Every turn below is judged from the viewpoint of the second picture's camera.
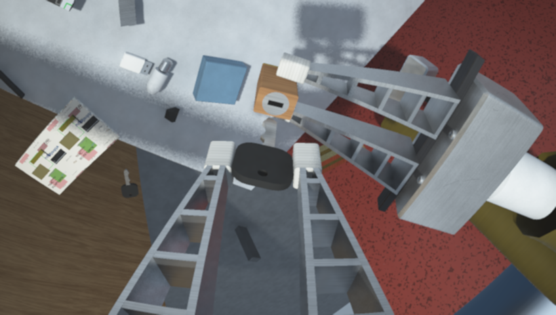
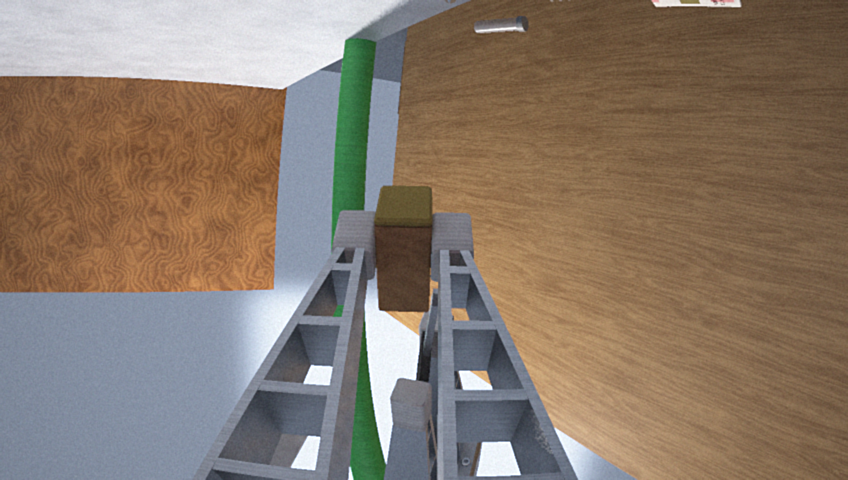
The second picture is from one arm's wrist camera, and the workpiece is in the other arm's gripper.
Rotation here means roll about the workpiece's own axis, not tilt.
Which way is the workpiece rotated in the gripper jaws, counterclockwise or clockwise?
Counterclockwise

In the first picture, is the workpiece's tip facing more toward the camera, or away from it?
Away
